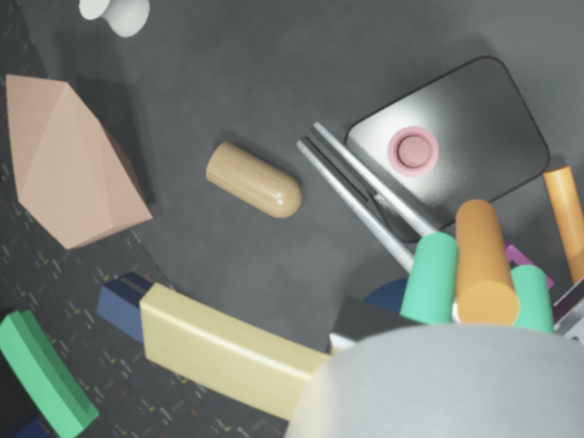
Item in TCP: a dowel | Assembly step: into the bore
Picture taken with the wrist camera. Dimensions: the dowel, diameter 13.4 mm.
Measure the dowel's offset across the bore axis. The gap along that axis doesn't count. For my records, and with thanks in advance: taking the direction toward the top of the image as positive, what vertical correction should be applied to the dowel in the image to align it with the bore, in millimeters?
+21.9 mm
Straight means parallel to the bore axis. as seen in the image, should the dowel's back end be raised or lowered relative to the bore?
it should be raised.
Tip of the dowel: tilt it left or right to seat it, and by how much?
Left by 3.5°
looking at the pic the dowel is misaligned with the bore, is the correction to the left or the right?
to the left
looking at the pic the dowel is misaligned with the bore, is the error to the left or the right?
to the right
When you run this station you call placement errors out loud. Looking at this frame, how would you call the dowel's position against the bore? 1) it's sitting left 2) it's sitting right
2
